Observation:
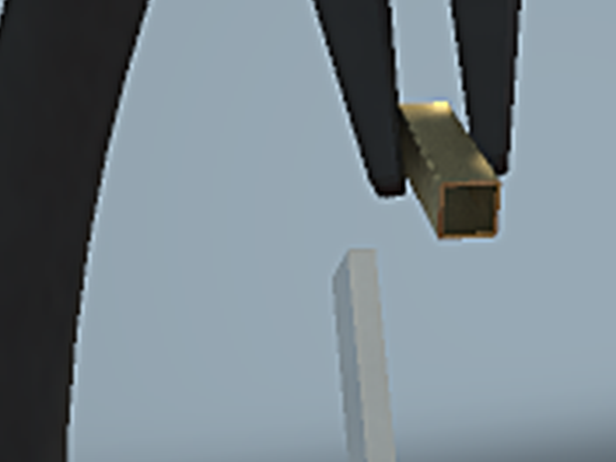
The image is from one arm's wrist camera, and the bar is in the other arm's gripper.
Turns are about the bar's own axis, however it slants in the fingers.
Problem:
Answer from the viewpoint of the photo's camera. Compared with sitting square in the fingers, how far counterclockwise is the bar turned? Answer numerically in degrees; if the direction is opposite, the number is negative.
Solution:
-16.2
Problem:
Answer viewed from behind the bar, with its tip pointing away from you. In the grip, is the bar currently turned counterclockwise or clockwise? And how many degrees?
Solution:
counterclockwise, 16.2°
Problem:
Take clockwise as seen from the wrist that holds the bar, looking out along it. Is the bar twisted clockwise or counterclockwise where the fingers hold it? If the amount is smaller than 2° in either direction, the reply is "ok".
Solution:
counterclockwise
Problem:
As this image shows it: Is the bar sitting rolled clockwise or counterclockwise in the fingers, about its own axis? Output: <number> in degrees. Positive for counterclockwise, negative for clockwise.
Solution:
-16.2
